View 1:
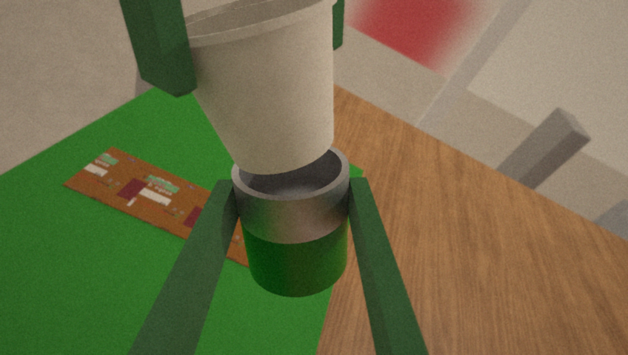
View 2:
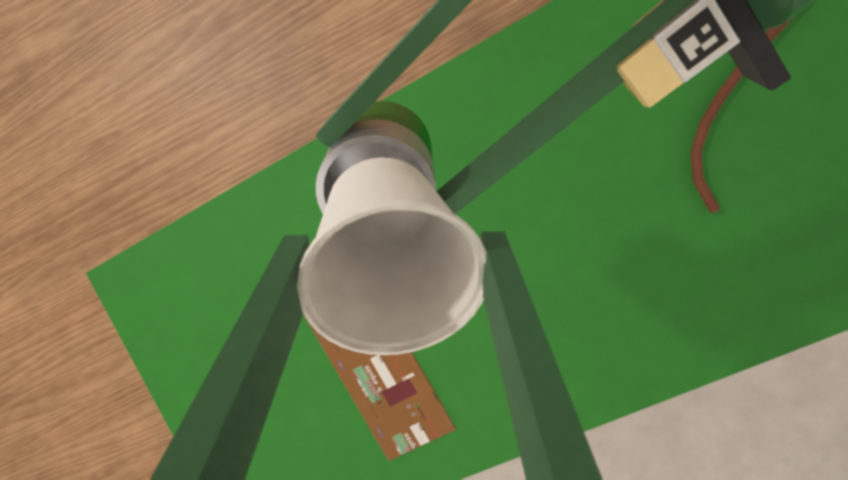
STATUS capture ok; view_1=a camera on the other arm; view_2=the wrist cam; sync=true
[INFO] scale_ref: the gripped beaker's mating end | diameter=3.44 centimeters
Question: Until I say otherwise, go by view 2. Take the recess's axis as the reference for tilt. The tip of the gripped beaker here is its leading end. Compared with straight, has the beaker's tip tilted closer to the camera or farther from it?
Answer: Closer to the camera.

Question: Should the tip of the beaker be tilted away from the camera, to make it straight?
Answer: Yes

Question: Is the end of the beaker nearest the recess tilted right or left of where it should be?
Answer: left

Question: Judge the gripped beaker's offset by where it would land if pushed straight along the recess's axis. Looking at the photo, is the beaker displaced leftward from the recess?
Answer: No
